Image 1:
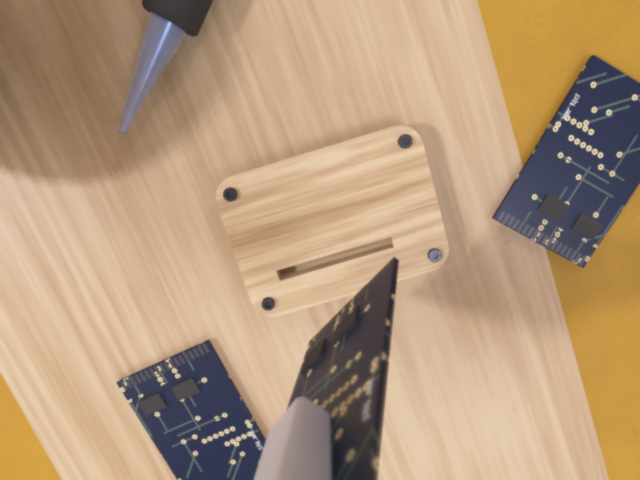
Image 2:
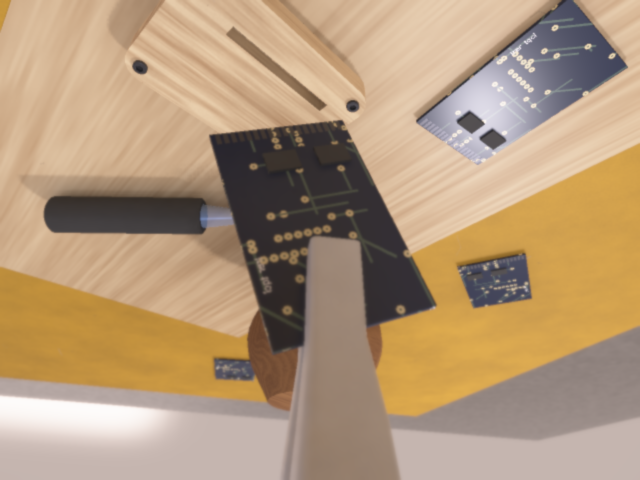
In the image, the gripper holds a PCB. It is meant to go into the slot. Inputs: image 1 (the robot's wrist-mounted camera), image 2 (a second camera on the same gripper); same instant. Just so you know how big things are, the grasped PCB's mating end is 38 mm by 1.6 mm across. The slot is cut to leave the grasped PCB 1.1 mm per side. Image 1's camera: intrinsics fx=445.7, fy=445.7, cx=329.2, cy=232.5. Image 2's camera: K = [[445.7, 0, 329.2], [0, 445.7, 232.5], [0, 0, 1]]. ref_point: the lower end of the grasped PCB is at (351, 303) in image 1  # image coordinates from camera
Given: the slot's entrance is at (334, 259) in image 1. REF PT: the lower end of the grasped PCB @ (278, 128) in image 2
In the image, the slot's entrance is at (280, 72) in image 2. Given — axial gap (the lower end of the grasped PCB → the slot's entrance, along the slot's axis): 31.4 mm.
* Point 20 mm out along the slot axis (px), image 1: (337, 276)
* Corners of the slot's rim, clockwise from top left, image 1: (276, 270), (391, 236), (394, 247), (279, 281)
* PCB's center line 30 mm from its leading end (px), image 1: (330, 387)
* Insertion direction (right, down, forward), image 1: [-0.02, -0.20, 0.98]
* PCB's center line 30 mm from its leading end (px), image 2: (313, 214)
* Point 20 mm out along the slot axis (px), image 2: (276, 114)
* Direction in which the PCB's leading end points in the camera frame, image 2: [-0.34, -0.81, 0.48]
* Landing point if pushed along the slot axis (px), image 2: (285, 59)
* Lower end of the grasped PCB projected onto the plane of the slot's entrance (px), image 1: (344, 270)
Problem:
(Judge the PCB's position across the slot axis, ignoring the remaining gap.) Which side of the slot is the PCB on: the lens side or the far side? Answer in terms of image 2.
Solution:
the lens side
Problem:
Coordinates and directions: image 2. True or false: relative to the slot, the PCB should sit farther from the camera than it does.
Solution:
True
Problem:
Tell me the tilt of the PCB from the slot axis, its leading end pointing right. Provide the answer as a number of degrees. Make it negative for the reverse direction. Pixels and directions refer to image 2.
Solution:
-20
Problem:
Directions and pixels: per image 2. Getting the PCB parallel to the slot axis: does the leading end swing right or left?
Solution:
Right
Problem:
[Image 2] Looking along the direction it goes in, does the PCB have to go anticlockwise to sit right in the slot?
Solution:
No
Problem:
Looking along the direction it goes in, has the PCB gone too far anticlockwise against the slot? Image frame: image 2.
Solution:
Yes
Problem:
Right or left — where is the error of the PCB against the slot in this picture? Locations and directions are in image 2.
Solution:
Right
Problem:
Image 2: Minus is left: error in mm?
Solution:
1.1 mm
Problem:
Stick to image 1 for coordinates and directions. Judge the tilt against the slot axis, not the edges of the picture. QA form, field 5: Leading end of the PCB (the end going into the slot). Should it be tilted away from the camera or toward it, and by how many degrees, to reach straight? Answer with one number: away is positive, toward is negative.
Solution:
14°
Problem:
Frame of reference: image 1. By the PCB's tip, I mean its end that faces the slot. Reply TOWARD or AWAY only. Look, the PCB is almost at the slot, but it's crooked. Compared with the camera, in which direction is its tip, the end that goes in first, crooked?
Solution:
TOWARD
